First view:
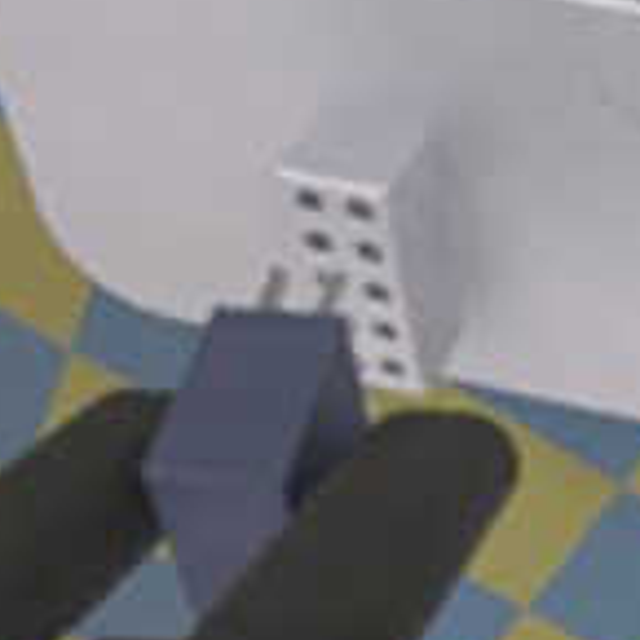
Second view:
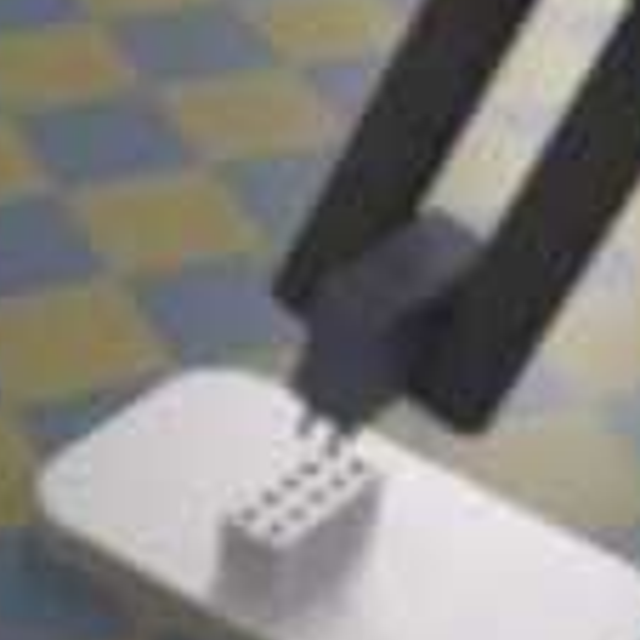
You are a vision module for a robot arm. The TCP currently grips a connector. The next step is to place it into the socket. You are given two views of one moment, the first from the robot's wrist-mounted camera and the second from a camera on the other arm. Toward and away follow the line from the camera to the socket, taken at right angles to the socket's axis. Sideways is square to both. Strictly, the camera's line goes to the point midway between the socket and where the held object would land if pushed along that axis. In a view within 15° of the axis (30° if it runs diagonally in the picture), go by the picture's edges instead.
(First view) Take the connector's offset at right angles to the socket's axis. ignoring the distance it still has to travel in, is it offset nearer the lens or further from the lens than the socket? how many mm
nearer the lens, 6.4 mm
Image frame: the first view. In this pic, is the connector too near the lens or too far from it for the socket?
Too near
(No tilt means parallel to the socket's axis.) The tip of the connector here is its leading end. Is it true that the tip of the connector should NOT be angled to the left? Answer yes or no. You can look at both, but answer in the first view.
yes
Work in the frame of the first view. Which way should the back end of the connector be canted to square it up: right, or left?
It should be canted left.
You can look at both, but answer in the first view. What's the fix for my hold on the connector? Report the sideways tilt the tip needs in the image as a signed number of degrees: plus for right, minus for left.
10°
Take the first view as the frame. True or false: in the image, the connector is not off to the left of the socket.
True
